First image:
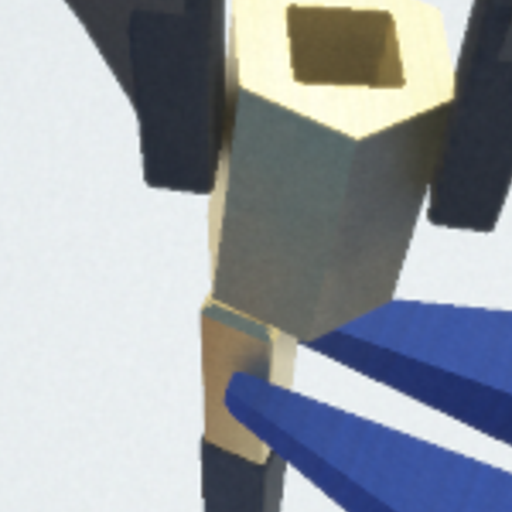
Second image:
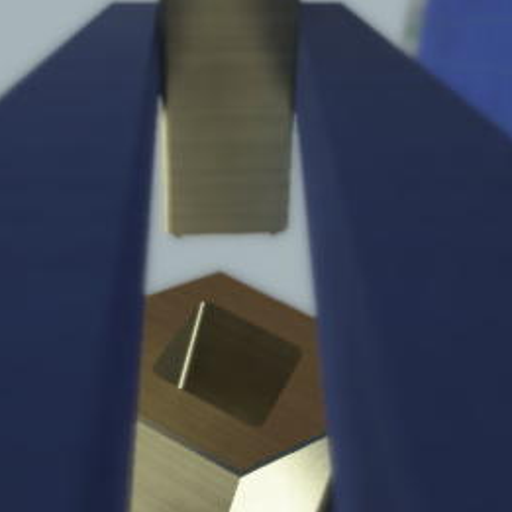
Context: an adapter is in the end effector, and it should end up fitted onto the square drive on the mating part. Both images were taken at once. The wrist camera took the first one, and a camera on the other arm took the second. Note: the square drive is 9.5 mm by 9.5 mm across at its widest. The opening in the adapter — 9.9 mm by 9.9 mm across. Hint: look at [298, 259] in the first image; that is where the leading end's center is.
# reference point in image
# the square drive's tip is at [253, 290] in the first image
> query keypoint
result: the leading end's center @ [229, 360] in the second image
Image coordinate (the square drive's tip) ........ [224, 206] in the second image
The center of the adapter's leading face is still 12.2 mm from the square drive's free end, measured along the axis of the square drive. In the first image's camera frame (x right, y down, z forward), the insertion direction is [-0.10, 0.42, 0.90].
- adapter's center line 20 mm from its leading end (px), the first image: [326, 127]
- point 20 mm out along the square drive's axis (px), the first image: [257, 200]
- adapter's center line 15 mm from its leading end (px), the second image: [196, 475]
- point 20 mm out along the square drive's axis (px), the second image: [222, 376]
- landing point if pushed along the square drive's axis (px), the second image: [231, 250]
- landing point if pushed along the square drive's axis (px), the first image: [292, 310]
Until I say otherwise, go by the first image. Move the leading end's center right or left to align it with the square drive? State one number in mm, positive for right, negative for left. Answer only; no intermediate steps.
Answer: -4.7
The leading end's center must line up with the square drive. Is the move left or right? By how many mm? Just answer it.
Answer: 4.7 mm left
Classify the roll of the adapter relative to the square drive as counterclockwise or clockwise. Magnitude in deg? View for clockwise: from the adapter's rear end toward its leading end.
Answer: 28° counterclockwise
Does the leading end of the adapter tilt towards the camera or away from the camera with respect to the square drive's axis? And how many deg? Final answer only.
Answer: 10° towards
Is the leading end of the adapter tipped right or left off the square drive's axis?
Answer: left
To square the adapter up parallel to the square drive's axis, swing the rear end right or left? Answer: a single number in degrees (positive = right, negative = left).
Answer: -4
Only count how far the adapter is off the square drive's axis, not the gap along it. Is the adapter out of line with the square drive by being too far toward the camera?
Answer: Yes
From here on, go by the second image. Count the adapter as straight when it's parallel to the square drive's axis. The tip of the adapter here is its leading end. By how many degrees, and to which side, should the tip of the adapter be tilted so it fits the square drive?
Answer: 11° to the left
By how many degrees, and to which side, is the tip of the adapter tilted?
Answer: 11° to the right
